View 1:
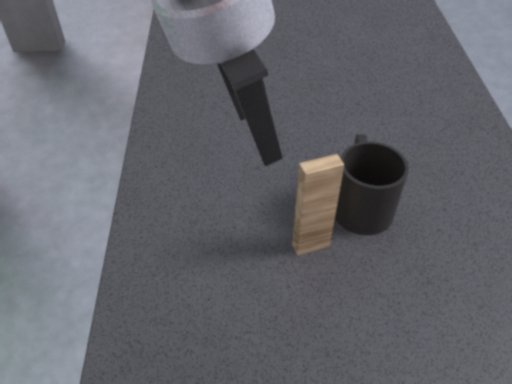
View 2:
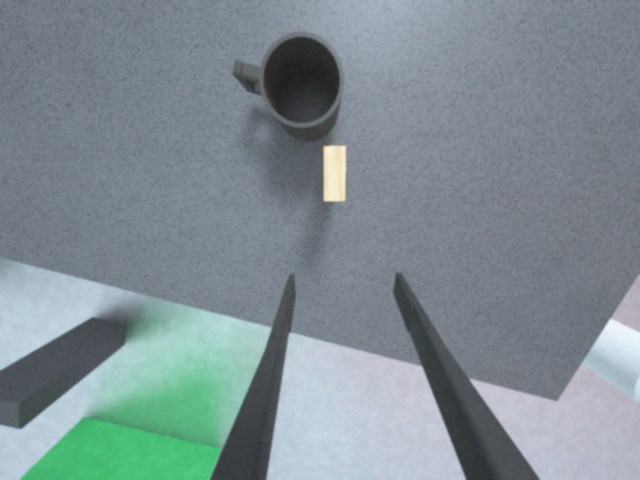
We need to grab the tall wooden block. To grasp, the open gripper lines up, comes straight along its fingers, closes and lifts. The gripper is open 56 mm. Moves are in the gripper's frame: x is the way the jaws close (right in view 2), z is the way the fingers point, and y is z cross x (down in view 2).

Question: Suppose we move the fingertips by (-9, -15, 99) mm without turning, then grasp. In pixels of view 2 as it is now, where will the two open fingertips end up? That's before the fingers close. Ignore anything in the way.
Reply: (295, 201) and (357, 199)

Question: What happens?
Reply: It's held firmly, and lifts cleanly.
